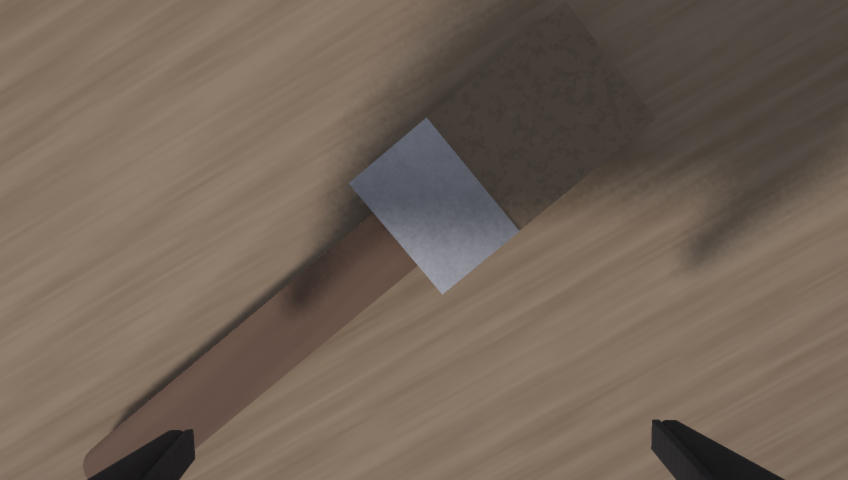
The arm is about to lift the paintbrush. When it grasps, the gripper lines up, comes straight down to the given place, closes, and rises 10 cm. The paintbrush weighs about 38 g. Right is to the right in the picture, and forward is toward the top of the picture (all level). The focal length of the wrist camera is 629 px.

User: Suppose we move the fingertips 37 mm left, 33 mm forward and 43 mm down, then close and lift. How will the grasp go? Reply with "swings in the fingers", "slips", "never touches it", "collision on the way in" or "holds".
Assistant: collision on the way in
